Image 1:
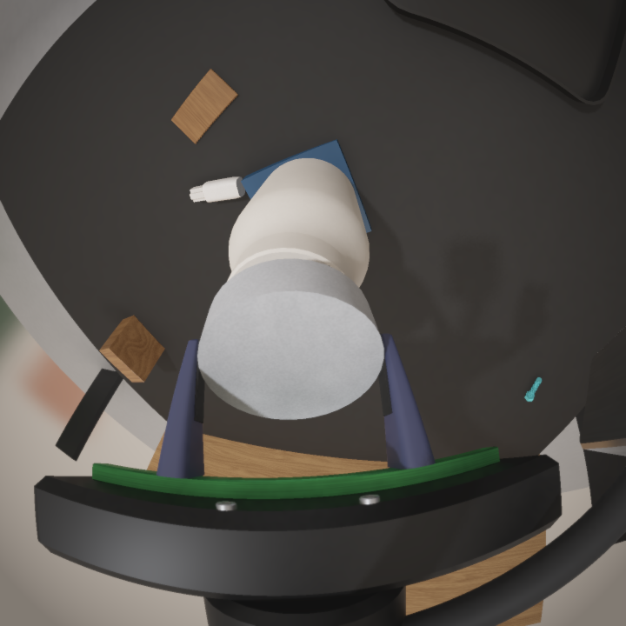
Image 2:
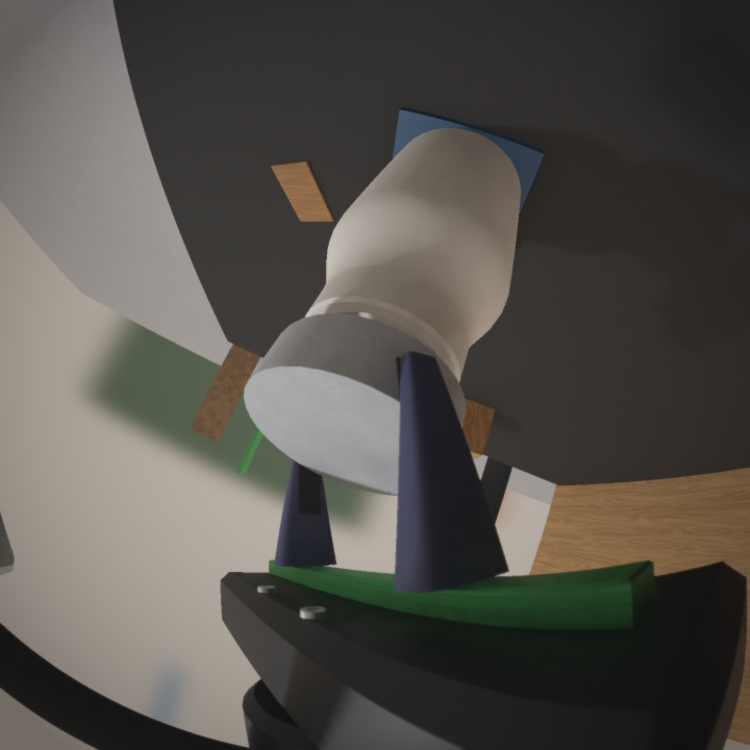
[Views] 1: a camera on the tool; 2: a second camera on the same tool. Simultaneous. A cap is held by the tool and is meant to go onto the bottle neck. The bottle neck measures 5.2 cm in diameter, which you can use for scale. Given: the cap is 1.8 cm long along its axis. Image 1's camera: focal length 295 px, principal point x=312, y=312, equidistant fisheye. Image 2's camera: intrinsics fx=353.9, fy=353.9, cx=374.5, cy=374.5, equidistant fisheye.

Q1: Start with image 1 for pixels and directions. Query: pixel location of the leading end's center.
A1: x=289, y=332
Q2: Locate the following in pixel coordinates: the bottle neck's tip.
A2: x=288, y=309
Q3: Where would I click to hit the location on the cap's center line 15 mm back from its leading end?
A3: x=291, y=363
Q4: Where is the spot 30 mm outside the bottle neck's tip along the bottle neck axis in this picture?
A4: x=279, y=370
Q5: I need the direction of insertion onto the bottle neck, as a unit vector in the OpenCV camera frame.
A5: [0.04, -0.64, 0.77]
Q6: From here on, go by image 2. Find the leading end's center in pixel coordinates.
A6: x=364, y=393
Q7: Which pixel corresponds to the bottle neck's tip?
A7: x=376, y=361
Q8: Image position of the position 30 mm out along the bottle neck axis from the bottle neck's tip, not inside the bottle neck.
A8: x=338, y=447
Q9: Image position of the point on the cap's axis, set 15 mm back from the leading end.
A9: x=345, y=436
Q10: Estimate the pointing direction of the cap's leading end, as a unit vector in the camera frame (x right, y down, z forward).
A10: [0.32, -0.73, 0.61]
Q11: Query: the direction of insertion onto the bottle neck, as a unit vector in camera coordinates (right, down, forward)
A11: [0.35, -0.79, 0.50]
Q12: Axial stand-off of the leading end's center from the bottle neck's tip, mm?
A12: 12.4 mm
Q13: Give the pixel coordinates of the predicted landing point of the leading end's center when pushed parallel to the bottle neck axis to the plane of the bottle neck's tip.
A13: x=379, y=360
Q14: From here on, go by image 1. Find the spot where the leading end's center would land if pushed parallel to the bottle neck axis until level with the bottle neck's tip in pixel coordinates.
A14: x=293, y=309
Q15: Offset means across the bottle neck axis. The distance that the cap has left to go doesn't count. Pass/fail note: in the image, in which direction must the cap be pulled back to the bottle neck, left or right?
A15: Left
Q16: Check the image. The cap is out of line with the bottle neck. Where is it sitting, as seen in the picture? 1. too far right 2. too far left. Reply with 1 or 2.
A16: 1
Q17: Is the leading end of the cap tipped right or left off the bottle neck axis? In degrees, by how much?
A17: left, 7°
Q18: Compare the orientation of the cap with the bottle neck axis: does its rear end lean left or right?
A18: right
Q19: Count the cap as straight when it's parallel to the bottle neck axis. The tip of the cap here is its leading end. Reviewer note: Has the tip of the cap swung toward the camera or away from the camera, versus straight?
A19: The tip has swung 3° away from the camera.
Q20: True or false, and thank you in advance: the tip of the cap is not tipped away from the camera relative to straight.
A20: False
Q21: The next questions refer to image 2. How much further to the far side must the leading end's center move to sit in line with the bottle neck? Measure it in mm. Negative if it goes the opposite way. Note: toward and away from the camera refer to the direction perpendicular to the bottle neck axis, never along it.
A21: +1.6
